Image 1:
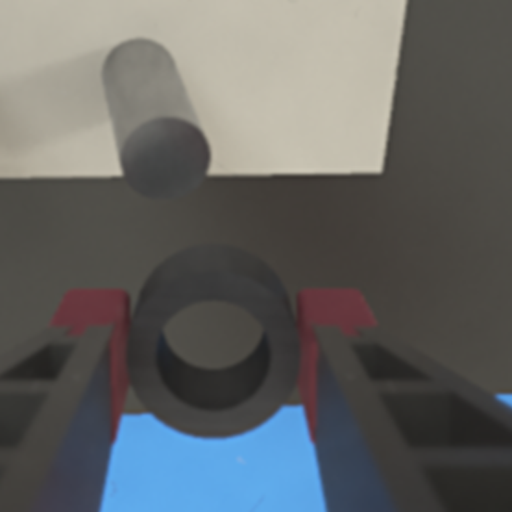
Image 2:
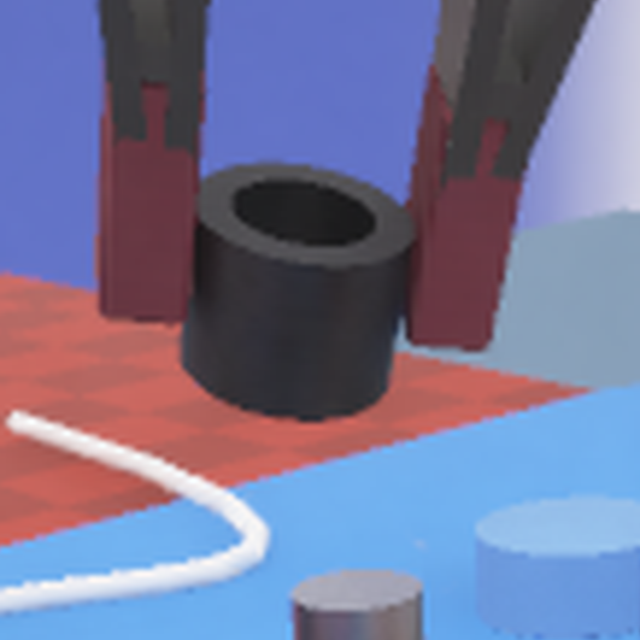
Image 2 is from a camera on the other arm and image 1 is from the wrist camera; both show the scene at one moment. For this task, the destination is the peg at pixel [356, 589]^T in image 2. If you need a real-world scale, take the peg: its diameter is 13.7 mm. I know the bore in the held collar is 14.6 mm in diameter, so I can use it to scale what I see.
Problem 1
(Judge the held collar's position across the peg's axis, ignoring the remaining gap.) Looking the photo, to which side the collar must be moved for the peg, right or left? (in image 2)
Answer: Right
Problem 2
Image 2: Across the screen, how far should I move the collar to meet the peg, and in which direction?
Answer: 6.0 mm to the right
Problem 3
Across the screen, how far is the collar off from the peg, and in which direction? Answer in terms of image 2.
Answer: 6.0 mm to the left
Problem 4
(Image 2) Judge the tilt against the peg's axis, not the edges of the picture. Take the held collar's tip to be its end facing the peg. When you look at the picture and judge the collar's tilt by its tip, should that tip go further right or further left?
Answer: The tip should go further right.
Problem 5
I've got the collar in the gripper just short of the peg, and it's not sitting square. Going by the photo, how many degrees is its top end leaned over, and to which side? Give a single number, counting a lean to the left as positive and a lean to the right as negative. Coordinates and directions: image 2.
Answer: -11°
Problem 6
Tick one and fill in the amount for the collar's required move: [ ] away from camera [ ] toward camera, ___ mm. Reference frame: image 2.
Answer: Toward camera, 16.5 mm
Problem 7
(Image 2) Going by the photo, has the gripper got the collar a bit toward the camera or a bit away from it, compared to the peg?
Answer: A bit away from the camera, 16.5 mm.
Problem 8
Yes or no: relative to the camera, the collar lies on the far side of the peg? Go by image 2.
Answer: Yes
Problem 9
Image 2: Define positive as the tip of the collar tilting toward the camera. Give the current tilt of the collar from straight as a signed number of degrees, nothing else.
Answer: -15
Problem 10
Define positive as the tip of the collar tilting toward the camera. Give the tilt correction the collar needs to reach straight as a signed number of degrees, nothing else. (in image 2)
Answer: 15
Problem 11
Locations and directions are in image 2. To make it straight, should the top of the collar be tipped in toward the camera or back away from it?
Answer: It should be tipped 15 degrees back away from the camera.
